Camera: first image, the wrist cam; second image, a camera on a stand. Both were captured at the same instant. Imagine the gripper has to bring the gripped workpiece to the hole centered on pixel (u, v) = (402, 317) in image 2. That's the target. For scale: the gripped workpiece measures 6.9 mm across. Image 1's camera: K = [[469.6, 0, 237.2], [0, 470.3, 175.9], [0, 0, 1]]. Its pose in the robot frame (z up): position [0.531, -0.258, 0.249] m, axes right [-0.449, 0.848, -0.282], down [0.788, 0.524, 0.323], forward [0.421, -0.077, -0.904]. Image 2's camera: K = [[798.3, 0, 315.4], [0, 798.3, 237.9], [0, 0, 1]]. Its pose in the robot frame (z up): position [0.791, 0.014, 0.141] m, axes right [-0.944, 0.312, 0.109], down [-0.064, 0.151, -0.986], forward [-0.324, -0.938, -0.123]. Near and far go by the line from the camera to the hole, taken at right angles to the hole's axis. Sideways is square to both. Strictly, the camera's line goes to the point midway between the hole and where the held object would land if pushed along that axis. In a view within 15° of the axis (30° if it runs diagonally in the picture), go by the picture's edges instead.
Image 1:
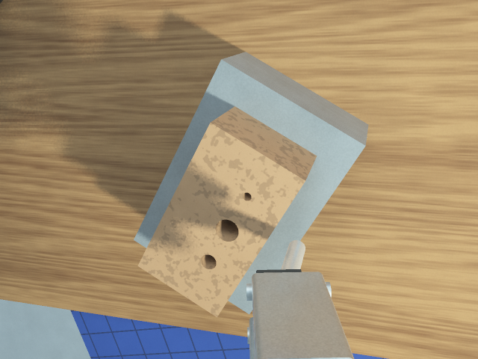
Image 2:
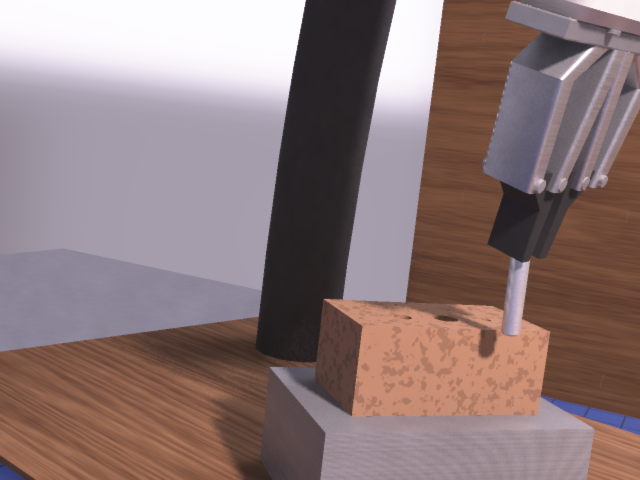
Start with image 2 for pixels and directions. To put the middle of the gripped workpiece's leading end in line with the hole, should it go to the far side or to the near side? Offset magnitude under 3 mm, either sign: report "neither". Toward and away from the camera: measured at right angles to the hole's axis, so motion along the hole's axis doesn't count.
far side

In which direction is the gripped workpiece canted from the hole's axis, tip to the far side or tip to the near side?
far side

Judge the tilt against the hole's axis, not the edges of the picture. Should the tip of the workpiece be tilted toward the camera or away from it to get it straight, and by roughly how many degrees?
Toward the camera, 3°

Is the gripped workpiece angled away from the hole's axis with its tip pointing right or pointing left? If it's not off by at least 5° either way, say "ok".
ok

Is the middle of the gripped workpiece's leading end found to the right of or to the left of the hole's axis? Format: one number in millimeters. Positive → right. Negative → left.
41
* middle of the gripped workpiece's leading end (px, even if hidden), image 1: (297, 246)
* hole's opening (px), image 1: (208, 261)
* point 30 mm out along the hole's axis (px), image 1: (182, 299)
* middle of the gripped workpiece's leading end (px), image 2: (510, 334)
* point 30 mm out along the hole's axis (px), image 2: (412, 241)
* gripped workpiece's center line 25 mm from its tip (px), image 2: (519, 269)
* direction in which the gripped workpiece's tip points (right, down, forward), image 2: [-0.09, 0.98, 0.17]
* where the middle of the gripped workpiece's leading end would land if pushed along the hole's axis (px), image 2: (509, 338)
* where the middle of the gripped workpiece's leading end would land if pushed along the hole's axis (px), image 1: (297, 245)

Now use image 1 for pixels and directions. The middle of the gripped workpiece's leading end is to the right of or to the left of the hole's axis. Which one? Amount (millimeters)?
right, 30 mm
